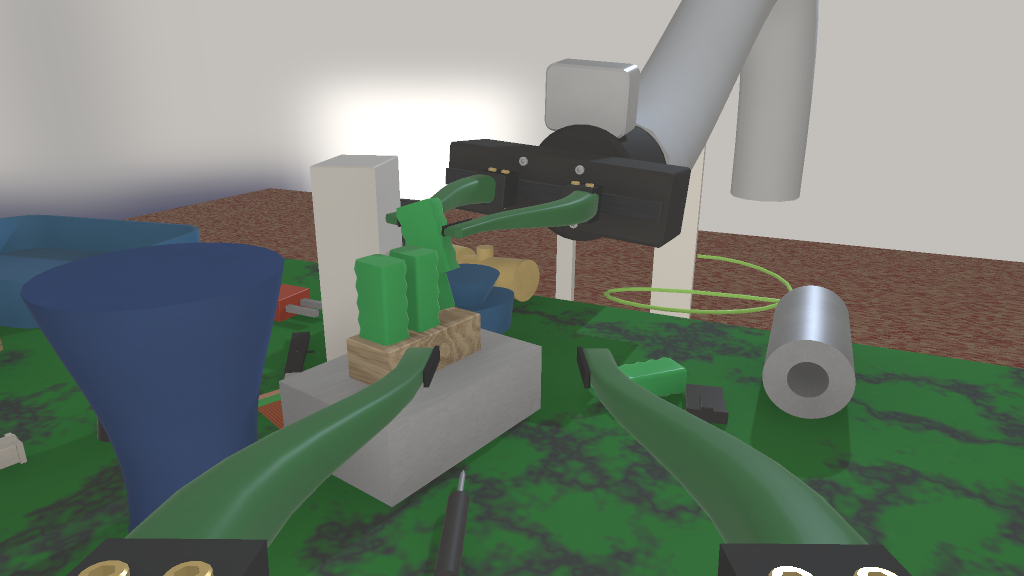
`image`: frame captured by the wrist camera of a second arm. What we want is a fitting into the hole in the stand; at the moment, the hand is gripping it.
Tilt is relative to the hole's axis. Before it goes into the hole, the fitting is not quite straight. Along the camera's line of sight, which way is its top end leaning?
Away from the camera
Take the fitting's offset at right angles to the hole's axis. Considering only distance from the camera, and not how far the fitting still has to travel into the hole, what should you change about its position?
Move it farther from the camera
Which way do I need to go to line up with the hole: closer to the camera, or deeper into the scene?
Deeper into the scene.
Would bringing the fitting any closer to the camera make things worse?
Yes
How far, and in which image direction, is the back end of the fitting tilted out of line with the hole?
14.3° to the left
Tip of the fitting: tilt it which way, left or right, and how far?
14.3° to the left
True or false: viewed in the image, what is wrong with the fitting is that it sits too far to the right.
True
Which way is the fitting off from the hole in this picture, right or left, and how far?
Right, 1.1 mm
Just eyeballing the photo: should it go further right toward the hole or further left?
It should go further left.
